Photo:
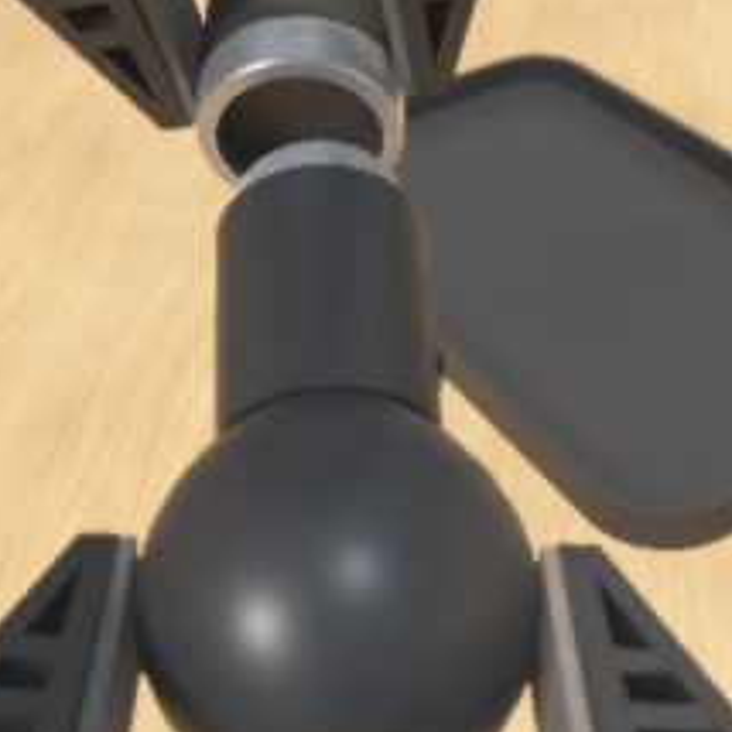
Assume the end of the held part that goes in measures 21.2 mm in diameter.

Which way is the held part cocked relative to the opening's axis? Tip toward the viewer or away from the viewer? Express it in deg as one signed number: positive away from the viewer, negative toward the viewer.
3.9
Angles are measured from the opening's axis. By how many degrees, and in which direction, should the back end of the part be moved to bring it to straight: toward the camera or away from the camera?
3.9°, away from the camera
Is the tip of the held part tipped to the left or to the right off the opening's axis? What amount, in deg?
3.2° left
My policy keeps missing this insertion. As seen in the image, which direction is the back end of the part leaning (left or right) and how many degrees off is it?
Right, 3.2 degrees
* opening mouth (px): [299, 140]
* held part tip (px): [317, 203]
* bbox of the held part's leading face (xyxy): [236, 141, 398, 258]
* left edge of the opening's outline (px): [215, 137]
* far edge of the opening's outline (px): [298, 197]
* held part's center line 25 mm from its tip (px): [325, 365]
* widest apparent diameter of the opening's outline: 168 px
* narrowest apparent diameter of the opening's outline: 120 px
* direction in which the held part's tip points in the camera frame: [-0.03, -0.87, 0.49]
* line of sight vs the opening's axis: 47.0°
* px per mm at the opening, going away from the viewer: 5.6
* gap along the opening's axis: 11 mm
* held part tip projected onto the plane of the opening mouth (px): [319, 132]
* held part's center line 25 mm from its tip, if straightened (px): [312, 373]
